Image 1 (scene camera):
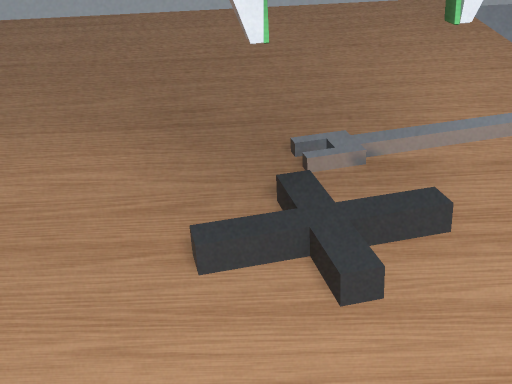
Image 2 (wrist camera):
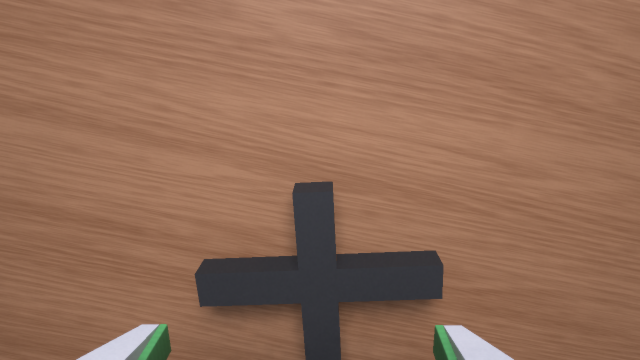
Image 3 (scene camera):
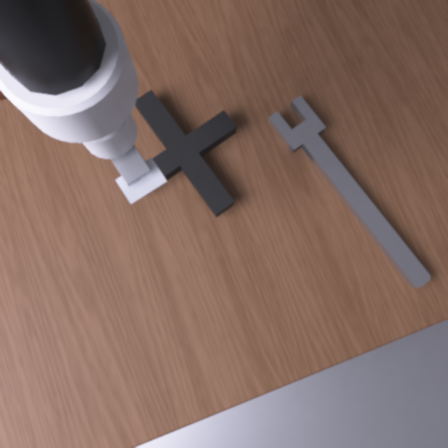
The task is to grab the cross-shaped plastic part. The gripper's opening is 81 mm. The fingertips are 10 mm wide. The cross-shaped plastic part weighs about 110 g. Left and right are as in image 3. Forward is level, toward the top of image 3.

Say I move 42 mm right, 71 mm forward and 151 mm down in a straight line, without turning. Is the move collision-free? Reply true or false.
false
